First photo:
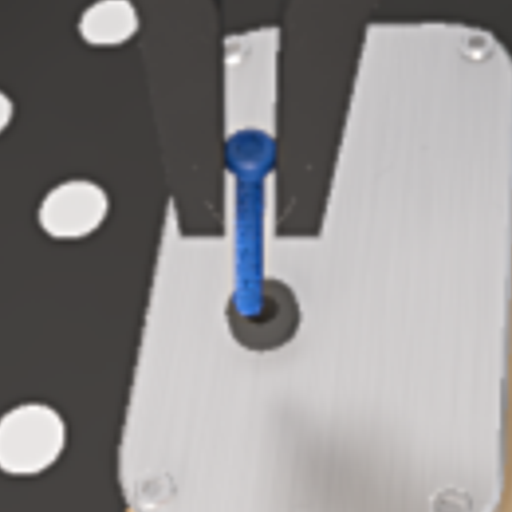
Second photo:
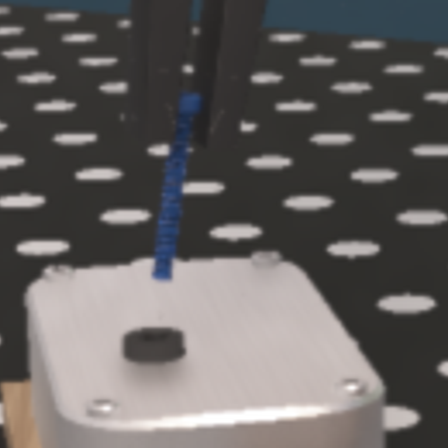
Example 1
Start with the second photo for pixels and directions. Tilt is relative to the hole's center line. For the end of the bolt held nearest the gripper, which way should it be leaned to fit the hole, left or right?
left
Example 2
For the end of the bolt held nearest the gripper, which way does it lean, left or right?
right
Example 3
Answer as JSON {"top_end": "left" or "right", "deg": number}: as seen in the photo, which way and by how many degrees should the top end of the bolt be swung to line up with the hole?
{"top_end": "left", "deg": 9}
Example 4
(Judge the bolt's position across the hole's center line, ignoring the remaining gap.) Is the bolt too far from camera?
No
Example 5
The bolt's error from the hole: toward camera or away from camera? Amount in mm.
Toward camera, 5.2 mm.
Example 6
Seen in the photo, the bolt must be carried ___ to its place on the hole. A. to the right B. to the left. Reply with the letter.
B
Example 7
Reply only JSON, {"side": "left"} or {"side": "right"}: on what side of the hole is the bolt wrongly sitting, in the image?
{"side": "right"}
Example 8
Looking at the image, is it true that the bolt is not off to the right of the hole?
No
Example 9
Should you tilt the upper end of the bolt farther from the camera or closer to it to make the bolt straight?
closer
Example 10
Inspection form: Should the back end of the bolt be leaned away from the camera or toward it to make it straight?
The back end should be leaned 4° toward the camera.
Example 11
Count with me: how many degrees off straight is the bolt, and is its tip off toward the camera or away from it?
4 degrees, toward the camera.
